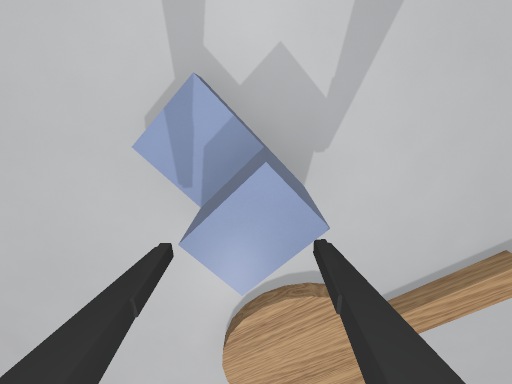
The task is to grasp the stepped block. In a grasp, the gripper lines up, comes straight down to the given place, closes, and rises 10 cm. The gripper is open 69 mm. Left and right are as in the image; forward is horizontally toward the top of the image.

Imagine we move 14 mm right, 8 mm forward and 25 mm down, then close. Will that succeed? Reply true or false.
false

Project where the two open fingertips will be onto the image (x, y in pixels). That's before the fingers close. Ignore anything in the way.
(210, 213) and (327, 210)
